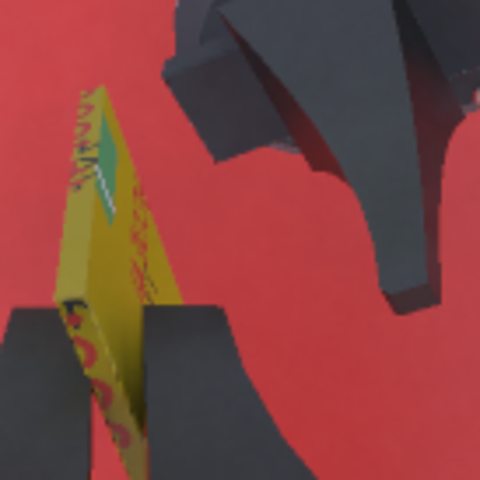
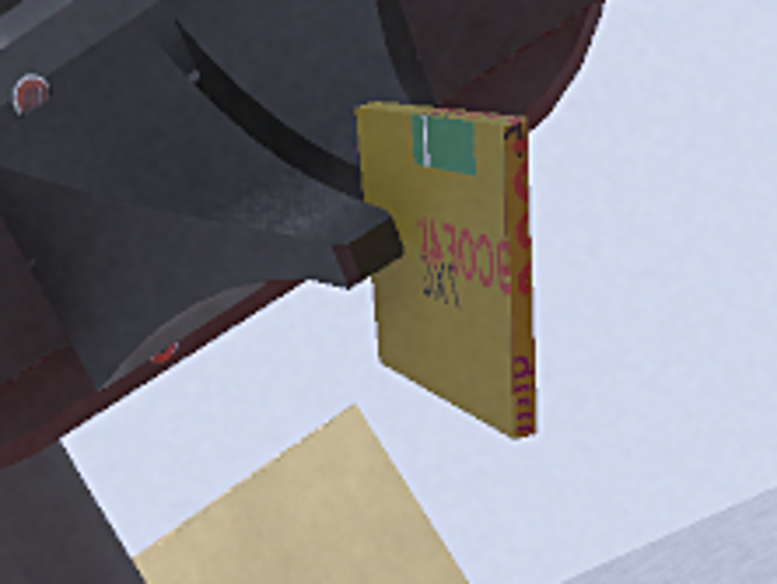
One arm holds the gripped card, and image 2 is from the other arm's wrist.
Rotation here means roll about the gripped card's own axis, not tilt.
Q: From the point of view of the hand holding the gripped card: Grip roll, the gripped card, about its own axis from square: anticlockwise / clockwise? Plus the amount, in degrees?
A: Anticlockwise, 18°
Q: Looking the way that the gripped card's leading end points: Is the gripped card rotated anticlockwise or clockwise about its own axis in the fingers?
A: Anticlockwise
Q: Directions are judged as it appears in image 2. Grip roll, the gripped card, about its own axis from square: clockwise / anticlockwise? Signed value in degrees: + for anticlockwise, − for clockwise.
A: -18
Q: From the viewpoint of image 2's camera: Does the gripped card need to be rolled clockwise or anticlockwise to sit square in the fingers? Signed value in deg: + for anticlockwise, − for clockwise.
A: +18
